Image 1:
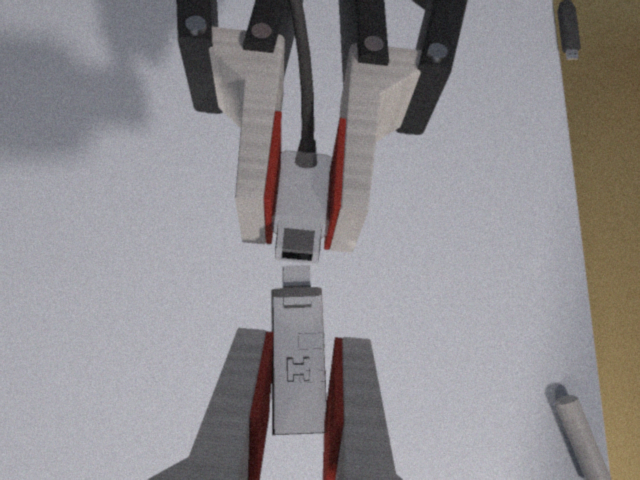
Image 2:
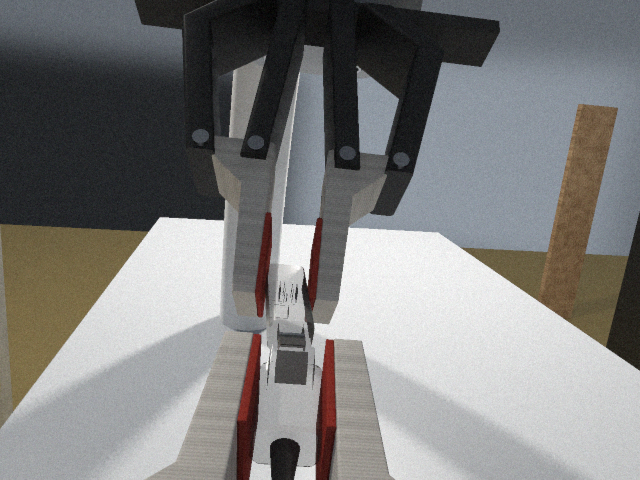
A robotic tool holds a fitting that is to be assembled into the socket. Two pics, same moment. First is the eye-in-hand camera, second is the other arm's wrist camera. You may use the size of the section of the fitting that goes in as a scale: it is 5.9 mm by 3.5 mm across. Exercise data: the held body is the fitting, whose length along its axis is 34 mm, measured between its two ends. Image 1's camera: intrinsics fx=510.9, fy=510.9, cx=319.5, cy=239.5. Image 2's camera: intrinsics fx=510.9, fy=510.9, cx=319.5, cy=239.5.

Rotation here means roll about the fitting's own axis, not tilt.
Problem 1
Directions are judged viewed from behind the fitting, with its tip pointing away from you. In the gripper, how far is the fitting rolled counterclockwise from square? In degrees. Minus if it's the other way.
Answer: 2

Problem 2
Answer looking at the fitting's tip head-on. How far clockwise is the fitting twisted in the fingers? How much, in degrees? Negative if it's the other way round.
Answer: 2
